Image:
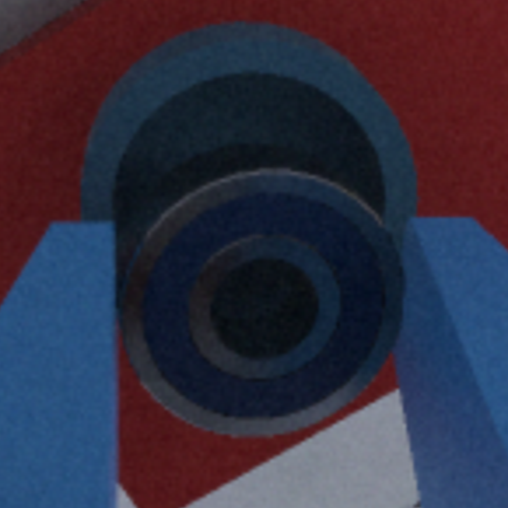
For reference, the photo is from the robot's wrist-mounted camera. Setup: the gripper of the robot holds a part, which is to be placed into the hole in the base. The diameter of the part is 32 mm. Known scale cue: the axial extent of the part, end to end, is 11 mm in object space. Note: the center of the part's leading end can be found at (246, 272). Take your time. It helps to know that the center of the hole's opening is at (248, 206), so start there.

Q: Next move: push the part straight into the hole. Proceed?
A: Not yet. Tilt the part's back end 5° left and 2° towards the camera, pivoting on its leading end. Move the part 2 mm right and 7 mm towards the camera. Then guide it straight in.
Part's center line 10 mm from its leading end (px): (263, 307)
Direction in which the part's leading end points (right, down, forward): [-0.10, -0.30, 0.95]
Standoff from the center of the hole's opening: 2 mm
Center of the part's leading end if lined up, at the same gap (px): (250, 210)
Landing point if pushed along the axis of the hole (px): (245, 267)
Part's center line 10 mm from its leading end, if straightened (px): (254, 306)
